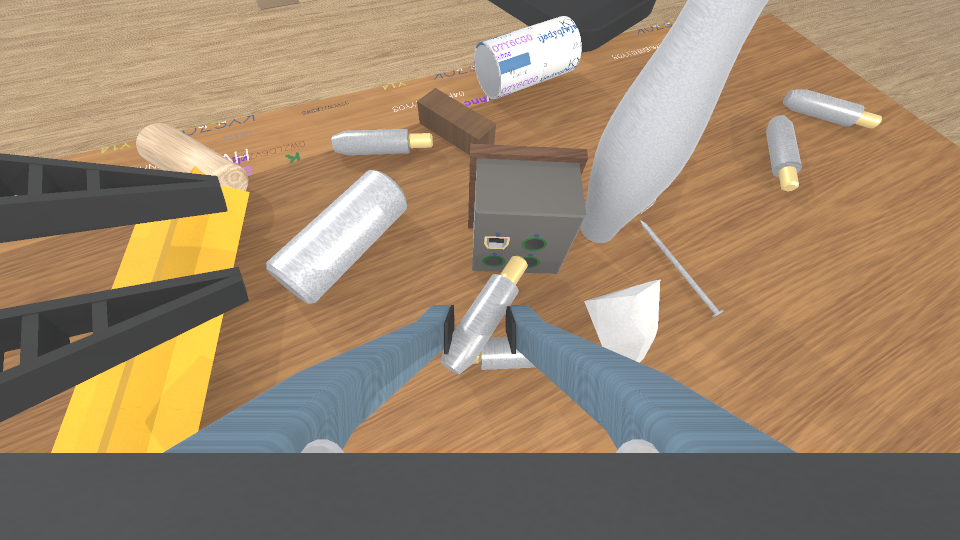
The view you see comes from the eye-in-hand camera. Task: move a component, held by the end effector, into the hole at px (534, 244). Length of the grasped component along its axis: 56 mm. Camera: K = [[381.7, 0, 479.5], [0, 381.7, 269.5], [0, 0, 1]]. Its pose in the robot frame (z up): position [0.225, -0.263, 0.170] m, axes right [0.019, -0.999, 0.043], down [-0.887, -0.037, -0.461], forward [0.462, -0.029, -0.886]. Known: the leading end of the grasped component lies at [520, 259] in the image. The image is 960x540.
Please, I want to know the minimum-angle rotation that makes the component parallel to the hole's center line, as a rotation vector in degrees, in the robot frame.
[0, 2, 31]
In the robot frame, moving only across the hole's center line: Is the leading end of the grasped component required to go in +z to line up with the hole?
yes
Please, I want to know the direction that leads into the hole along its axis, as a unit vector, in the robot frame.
[1.00, 0.00, 0.00]
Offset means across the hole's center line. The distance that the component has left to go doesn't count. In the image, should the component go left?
No
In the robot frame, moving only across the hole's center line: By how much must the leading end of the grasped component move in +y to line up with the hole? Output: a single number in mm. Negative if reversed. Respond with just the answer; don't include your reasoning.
-4.9
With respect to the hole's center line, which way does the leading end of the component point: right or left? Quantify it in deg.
31° right
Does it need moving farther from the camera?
No.
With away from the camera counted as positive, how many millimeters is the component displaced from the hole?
6.0 mm
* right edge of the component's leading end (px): [526, 262]
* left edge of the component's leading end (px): [515, 257]
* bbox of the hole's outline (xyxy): [523, 238, 544, 249]
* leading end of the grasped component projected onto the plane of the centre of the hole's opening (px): [520, 252]
